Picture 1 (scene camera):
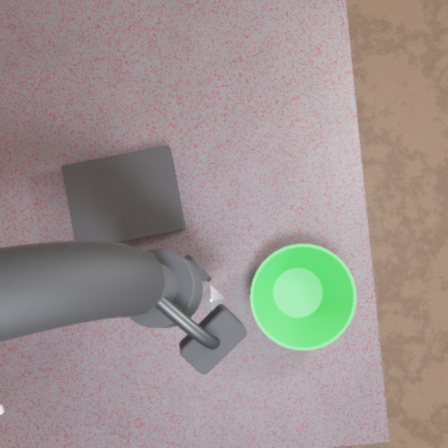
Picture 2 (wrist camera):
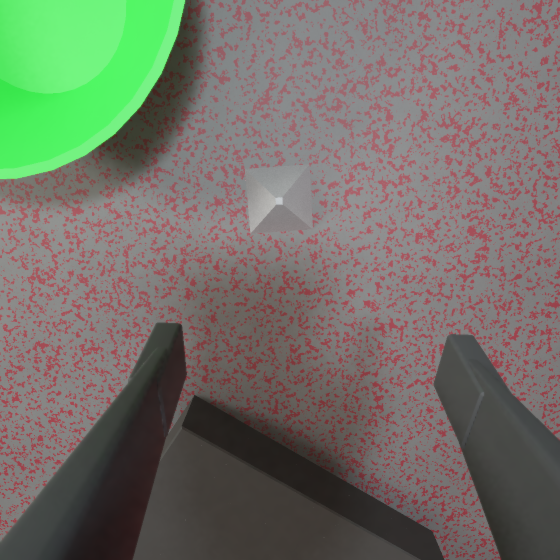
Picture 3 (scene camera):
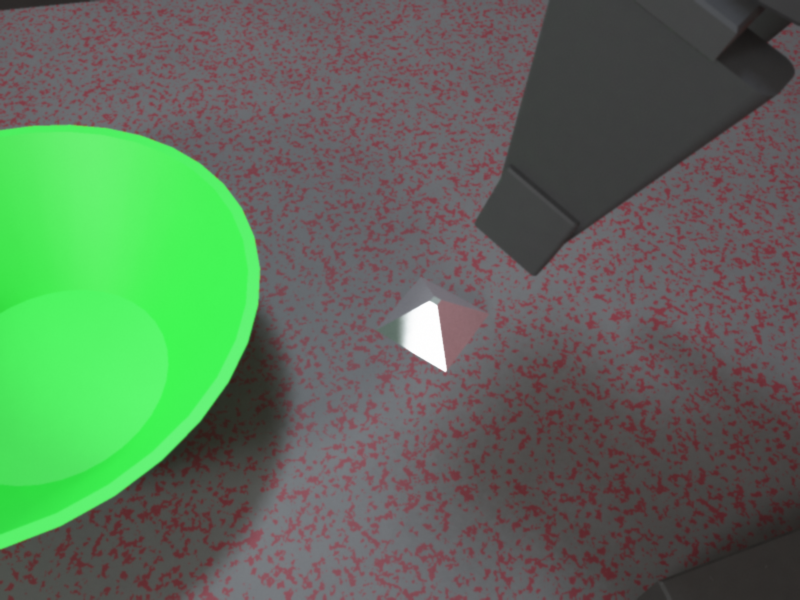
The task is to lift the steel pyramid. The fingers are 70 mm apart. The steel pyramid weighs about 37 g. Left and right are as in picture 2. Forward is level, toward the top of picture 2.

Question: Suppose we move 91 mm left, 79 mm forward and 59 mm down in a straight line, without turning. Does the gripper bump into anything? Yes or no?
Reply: Yes
